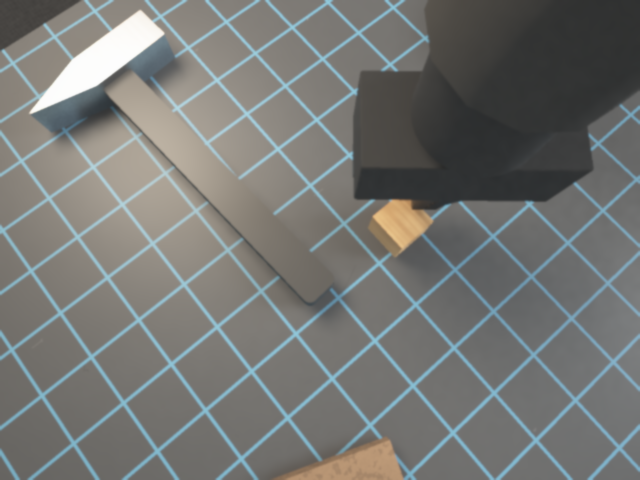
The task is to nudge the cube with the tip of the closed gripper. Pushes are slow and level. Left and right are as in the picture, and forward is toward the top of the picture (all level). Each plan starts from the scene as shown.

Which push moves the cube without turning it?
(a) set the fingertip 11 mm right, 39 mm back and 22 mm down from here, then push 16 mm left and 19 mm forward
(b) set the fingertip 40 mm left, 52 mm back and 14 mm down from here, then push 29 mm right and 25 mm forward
(a)
